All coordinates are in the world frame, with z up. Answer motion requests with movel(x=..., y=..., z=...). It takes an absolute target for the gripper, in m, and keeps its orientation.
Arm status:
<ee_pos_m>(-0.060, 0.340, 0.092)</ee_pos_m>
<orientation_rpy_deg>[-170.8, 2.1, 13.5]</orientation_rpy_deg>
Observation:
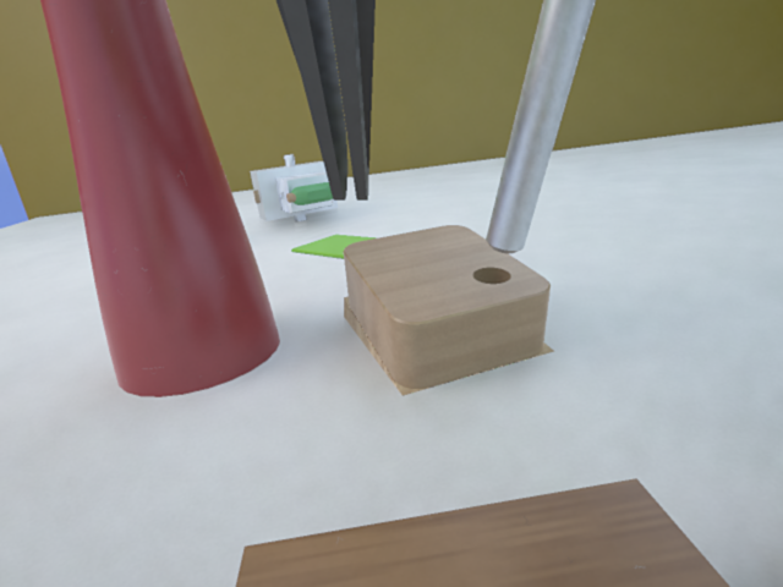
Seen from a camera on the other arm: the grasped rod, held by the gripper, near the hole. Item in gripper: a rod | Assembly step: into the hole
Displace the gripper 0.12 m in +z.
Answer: movel(x=-0.060, y=0.340, z=0.212)
